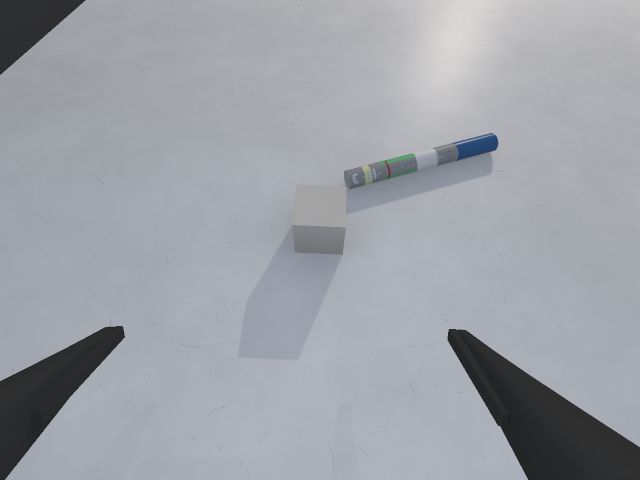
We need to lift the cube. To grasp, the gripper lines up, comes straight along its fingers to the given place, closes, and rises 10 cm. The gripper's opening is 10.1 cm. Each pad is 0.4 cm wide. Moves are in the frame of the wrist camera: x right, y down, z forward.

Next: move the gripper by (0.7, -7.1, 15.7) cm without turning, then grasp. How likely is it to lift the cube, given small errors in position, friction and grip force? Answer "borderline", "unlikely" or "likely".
borderline
